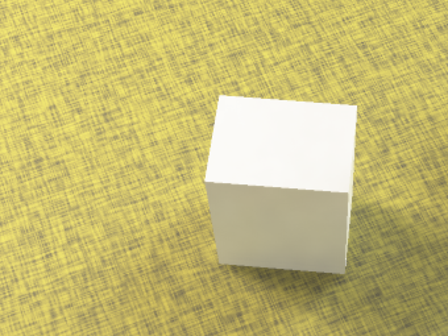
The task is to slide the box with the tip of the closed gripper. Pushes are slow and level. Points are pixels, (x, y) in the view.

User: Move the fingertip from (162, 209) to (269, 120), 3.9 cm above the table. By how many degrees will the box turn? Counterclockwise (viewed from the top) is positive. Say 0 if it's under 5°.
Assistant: -33
